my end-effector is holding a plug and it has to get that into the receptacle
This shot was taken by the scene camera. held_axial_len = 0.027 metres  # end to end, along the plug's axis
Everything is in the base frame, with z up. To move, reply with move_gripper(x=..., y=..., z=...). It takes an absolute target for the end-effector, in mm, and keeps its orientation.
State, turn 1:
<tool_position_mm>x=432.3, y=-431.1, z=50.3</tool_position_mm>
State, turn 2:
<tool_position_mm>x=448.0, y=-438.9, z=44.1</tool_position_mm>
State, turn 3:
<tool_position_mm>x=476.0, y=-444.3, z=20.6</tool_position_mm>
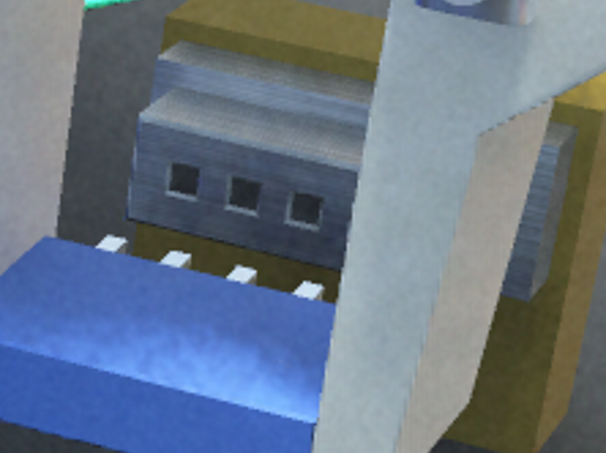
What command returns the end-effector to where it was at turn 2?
move_gripper(x=448.0, y=-438.9, z=44.1)
